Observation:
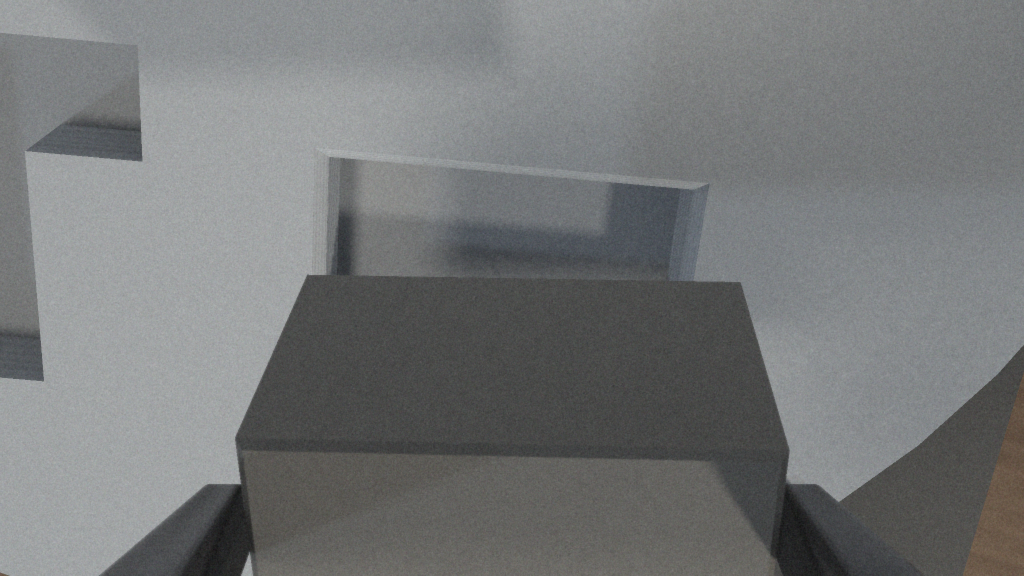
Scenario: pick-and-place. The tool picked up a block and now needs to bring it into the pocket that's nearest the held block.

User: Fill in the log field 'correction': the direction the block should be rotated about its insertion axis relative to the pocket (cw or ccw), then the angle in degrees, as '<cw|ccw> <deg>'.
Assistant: cw 5

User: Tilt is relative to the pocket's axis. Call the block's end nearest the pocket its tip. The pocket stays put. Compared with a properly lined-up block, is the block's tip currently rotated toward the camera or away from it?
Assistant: The tip is rotated 3° toward the camera.

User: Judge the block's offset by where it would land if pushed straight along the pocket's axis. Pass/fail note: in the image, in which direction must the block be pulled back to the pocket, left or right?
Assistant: Left

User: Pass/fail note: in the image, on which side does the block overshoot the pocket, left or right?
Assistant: Right
